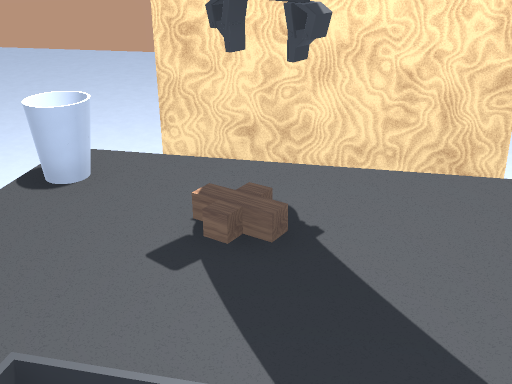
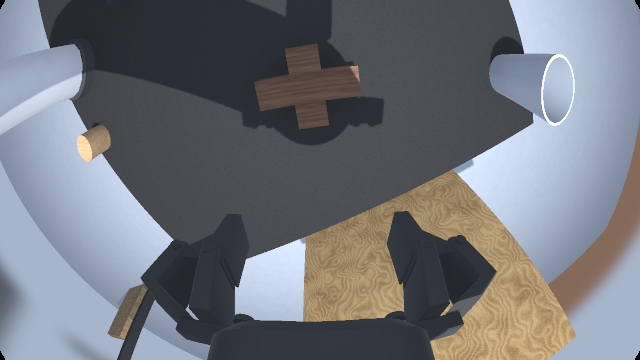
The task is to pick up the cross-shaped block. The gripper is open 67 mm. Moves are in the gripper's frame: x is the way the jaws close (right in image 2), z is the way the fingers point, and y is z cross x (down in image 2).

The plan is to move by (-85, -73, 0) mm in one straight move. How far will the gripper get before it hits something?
All the way
